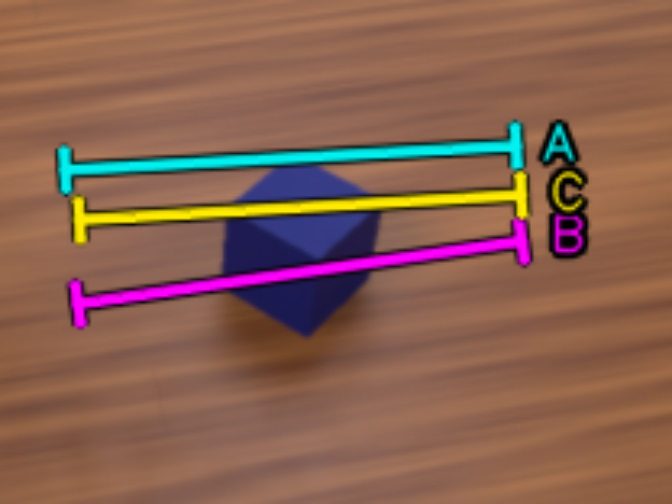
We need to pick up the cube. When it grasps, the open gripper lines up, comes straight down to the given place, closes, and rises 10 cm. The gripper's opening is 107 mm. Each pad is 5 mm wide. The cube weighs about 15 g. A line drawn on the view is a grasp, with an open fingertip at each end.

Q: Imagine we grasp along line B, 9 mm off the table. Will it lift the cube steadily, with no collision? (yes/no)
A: yes
